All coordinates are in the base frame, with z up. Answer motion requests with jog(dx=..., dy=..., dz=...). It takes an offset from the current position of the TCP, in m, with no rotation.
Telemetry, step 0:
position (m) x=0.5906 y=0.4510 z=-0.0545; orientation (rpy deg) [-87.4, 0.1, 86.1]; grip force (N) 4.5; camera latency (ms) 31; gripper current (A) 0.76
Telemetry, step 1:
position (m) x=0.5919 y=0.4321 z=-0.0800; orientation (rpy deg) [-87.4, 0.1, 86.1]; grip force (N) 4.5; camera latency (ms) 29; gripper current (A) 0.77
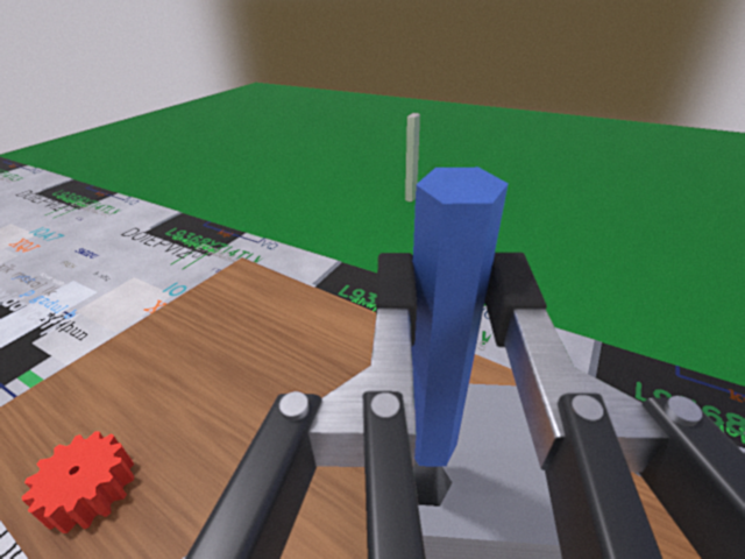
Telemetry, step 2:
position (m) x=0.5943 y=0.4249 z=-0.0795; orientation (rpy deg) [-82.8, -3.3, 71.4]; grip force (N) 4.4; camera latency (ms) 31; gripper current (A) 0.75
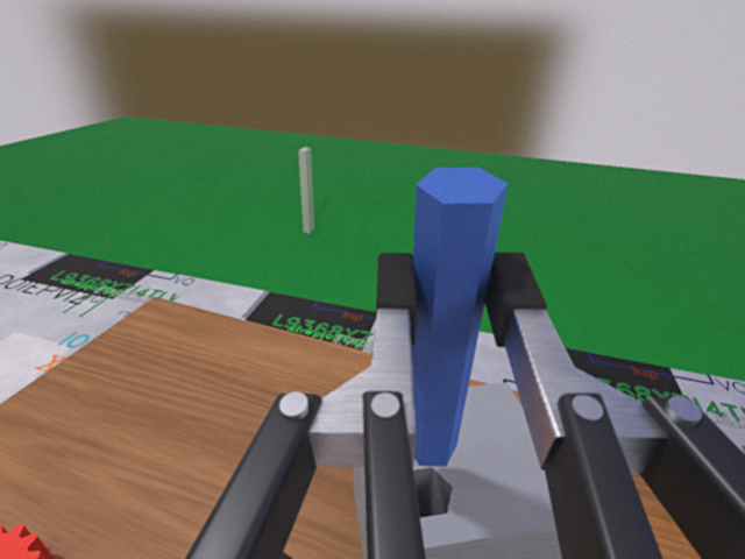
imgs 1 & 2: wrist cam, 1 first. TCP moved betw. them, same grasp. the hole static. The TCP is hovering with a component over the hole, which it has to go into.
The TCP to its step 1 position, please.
jog(dx=-0.0024, dy=0.0072, dz=-0.0005)
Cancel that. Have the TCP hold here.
jog(dx=0.0000, dy=0.0000, dz=0.0000)
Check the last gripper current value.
0.75 A
